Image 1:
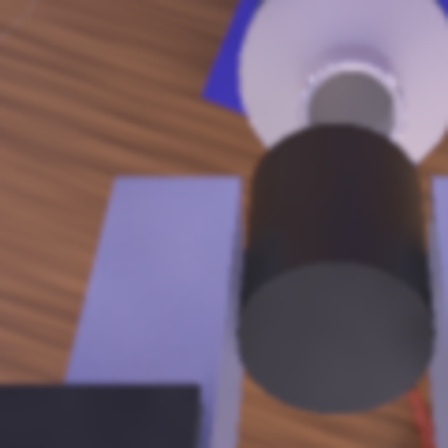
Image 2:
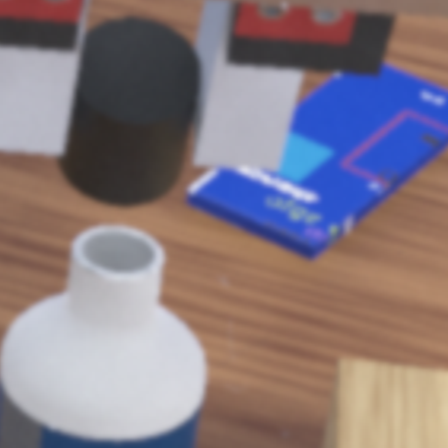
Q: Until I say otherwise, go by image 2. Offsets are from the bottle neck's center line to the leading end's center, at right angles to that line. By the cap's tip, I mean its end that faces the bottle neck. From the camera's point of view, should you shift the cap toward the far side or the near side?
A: The far side
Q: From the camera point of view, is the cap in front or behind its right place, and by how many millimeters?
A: In front, 3.7 mm
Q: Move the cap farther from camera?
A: Yes
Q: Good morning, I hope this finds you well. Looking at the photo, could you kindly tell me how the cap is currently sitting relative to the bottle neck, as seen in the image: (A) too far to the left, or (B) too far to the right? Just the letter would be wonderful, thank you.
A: A
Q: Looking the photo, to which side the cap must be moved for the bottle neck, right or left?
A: Right
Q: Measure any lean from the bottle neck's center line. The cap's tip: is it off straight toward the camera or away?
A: Away, by 21°.
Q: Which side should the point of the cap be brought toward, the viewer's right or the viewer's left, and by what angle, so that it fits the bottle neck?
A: The viewer's right, 2°
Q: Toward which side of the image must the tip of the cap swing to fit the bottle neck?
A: Right
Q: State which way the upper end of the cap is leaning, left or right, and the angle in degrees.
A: Right, 2 degrees
